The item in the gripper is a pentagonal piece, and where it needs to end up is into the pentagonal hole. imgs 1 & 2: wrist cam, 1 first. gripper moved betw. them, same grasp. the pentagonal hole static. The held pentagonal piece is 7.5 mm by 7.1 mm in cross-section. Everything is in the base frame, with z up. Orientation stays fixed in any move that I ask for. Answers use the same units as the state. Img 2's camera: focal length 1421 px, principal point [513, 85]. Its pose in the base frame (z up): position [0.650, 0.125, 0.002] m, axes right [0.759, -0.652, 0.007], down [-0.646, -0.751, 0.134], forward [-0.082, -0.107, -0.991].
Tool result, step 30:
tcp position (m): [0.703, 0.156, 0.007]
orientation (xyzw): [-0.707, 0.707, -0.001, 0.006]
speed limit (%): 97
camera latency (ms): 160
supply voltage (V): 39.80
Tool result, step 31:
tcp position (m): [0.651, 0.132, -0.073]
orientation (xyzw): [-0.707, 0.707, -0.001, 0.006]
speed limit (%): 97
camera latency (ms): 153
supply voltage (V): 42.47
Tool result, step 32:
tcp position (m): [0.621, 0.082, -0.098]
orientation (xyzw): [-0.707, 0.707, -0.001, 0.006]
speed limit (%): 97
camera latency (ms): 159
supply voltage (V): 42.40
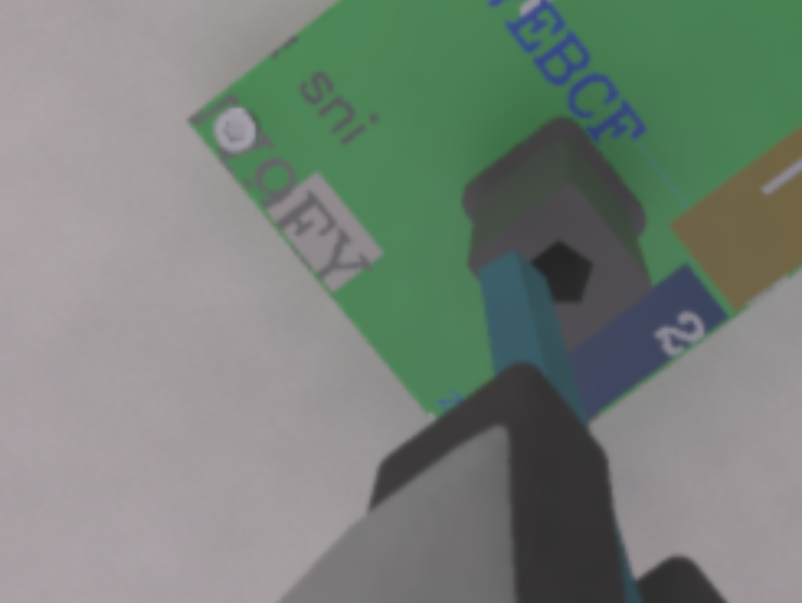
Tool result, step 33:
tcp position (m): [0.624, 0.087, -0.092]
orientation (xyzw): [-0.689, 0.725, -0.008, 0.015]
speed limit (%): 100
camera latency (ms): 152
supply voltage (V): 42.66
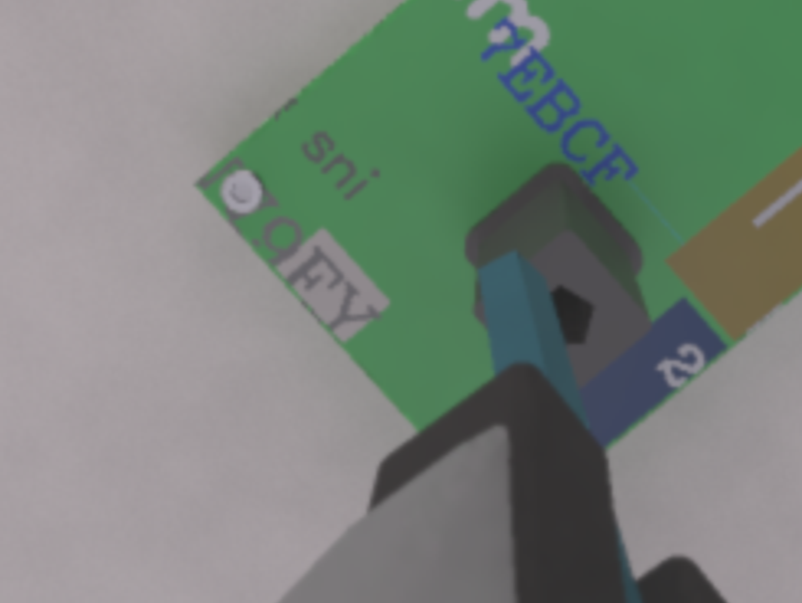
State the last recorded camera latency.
152 ms
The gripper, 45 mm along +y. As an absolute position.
[0.624, 0.132, -0.092]
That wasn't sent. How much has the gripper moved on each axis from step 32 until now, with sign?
[0.003, 0.005, 0.006]
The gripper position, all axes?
[0.624, 0.087, -0.092]
